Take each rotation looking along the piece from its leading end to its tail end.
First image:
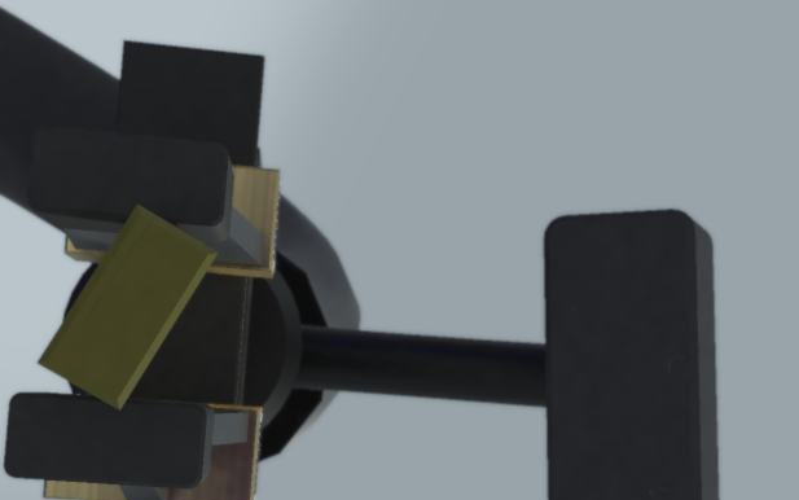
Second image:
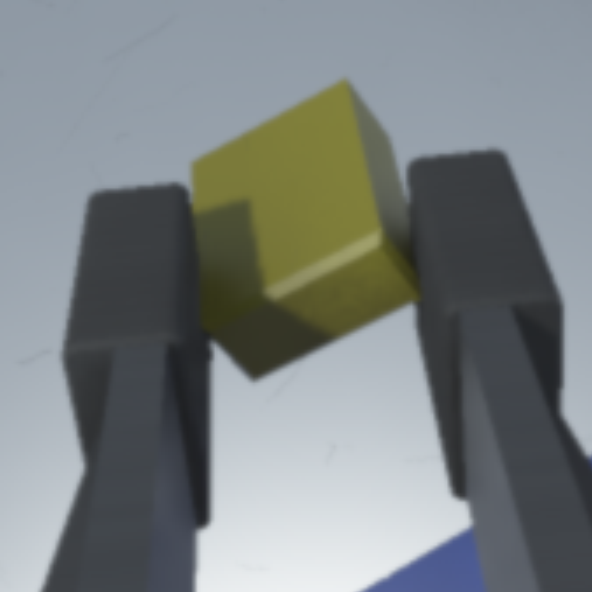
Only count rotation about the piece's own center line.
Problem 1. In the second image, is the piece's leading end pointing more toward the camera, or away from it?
away
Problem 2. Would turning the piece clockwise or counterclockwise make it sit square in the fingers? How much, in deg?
counterclockwise, 26°
